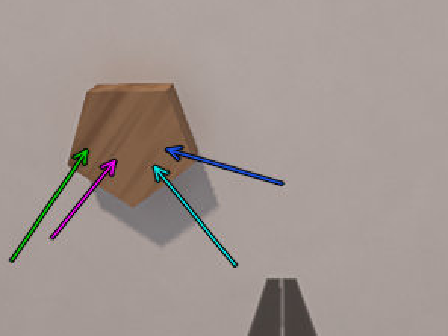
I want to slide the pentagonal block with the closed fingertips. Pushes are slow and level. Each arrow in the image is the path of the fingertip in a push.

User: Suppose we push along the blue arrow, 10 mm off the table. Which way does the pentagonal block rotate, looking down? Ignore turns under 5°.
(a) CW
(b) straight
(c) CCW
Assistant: b
